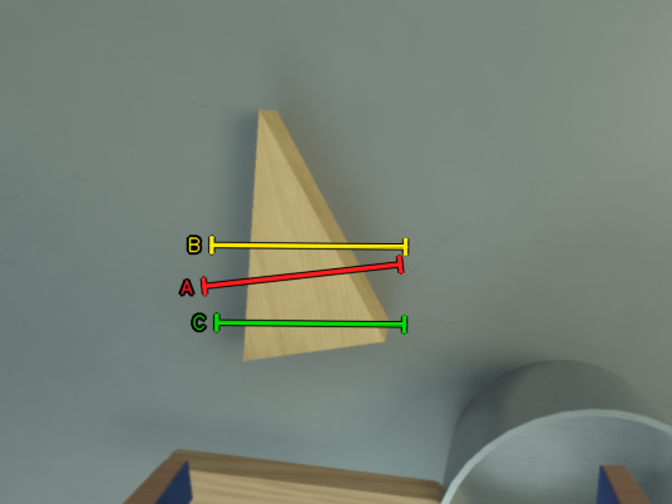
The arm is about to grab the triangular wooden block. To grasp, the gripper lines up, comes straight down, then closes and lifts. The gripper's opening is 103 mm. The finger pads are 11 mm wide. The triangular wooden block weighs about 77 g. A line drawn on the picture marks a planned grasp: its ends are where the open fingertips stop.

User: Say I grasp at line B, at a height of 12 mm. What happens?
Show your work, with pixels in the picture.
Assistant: Open fingertips: (211, 245) and (405, 246)
Way in: clear.
The fingers overlap it by 15 mm from their tips.
Width at the pads: 46 mm
Once gripped, the pads press on it about 15° from head-on.
Weight: about 77 g
Center of mass: (303, 269), 12 mm horizontally from the middle of where it's gripped
The pads can hold that.
Answer: It's held firmly, and lifts cleanly.
